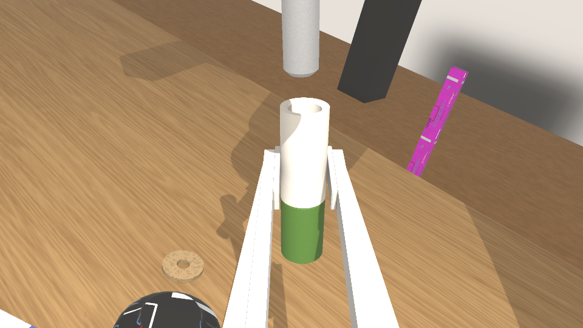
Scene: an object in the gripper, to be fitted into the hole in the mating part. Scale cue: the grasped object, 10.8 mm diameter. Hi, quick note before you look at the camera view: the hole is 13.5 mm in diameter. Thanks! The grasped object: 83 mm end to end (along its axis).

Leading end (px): (301, 72)
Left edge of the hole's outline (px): (287, 106)
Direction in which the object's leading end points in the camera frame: [0.02, 0.84, 0.55]
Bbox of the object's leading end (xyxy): [288, 68, 313, 77]
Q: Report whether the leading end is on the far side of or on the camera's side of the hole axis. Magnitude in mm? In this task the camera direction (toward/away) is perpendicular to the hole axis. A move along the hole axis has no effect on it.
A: 30.0 mm to the camera's side
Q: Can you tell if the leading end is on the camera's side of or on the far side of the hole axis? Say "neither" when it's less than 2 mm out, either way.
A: Camera's side
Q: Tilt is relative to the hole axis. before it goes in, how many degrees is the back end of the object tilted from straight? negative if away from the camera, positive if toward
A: +4°
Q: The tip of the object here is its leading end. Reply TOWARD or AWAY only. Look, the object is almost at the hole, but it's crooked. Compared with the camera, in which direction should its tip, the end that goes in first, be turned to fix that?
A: TOWARD
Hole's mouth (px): (304, 106)
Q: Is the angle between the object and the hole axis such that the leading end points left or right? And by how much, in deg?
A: 1 degree right
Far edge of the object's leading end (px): (301, 68)
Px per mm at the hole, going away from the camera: 0.9
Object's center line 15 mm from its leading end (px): (300, 23)
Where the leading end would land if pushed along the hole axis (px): (300, 139)
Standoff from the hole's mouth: 22.7 mm
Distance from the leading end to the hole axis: 30.0 mm
